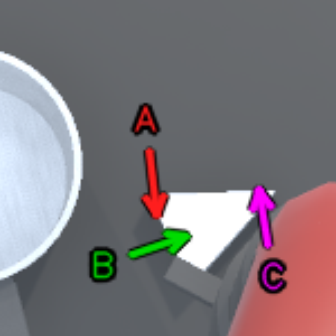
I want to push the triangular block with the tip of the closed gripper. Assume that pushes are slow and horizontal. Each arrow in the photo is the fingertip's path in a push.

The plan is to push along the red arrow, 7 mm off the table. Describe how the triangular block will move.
It slides, and turns counterclockwise by about 20° (seen from above).
